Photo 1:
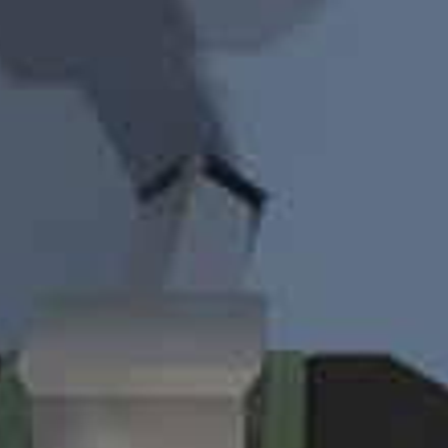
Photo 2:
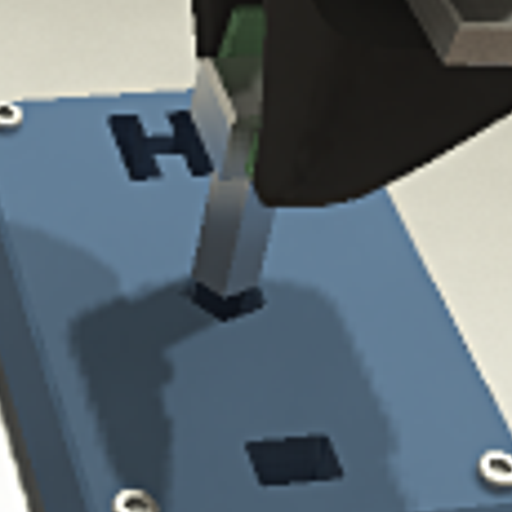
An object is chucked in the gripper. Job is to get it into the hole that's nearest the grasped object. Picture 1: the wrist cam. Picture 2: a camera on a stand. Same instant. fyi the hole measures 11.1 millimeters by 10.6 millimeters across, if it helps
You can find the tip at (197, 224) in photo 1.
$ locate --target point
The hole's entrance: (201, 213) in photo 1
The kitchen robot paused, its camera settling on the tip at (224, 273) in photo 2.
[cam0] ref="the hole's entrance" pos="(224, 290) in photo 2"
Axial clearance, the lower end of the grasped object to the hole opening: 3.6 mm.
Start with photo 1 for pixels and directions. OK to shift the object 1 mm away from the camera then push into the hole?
Yes. It's already straight, so go ahead.
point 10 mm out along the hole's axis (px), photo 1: (190, 265)
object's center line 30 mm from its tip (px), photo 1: (153, 430)
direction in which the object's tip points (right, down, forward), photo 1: [0.00, -0.32, 0.95]
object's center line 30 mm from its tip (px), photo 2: (259, 114)
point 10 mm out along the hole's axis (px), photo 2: (236, 240)
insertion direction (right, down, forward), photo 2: [-0.08, 0.80, 0.60]
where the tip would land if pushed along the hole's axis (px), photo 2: (220, 291)
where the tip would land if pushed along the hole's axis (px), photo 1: (201, 207)
